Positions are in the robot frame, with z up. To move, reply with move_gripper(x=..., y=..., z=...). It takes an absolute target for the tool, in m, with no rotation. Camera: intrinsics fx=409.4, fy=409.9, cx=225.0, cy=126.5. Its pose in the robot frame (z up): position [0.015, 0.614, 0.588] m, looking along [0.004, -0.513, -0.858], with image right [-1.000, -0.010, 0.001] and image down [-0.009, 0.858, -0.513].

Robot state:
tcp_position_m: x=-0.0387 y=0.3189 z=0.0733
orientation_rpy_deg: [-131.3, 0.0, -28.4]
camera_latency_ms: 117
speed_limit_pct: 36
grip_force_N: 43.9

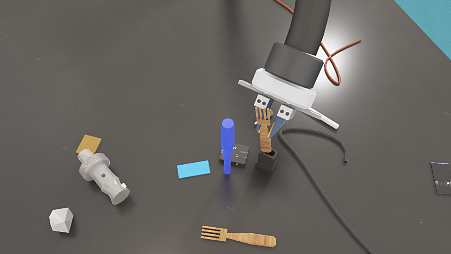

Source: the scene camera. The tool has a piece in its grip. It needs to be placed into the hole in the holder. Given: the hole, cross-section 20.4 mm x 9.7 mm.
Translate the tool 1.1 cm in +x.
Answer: move_gripper(x=-0.0277, y=0.3189, z=0.0733)
